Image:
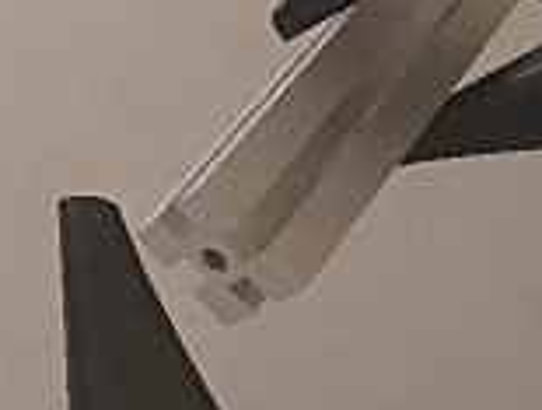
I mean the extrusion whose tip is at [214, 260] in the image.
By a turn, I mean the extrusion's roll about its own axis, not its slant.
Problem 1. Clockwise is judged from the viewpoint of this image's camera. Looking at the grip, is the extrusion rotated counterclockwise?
yes
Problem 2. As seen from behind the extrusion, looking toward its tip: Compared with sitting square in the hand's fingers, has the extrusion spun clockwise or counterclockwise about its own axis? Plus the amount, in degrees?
clockwise, 16 degrees
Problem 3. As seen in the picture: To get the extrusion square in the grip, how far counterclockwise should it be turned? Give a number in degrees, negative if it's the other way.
-16
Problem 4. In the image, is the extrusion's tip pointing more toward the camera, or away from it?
toward
